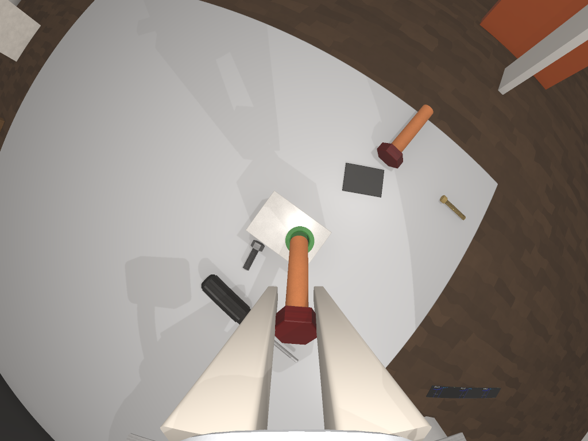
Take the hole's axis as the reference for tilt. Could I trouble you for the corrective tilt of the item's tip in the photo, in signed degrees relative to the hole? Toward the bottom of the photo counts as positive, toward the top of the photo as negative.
+35°
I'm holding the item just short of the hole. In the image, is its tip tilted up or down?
Up
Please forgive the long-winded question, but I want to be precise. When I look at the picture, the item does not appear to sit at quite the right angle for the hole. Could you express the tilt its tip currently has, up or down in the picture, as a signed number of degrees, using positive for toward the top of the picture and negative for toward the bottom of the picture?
+35°
